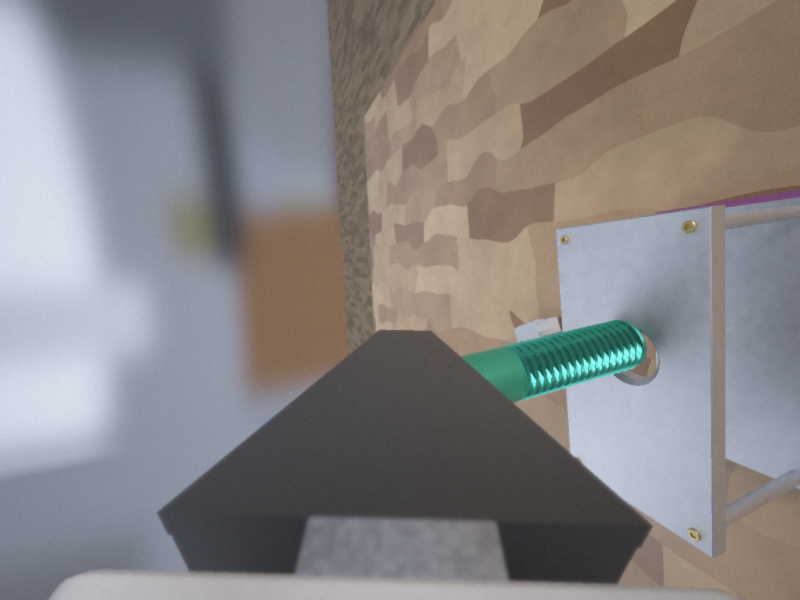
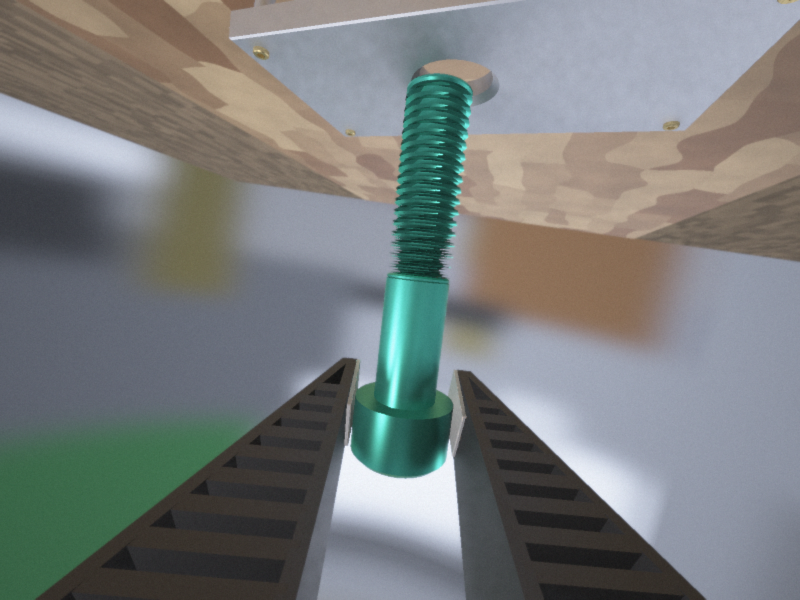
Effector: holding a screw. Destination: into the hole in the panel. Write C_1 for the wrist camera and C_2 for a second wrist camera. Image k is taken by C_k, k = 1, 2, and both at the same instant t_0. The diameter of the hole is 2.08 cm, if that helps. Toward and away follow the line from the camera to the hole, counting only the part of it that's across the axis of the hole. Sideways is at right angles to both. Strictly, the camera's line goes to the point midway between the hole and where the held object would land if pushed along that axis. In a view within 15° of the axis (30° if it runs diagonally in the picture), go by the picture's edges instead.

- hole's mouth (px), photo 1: (627, 354)
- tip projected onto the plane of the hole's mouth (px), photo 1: (624, 343)
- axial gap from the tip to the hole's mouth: 0.3 mm
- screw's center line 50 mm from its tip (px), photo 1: (519, 370)
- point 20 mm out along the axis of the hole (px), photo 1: (589, 365)
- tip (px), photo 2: (439, 90)
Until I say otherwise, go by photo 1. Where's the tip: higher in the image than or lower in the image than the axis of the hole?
higher
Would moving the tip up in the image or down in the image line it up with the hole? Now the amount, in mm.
down, 4.5 mm
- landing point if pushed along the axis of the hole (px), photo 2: (440, 89)
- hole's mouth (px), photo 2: (454, 86)
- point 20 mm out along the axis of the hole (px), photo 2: (445, 158)
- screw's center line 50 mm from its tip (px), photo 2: (420, 262)
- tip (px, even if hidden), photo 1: (624, 343)
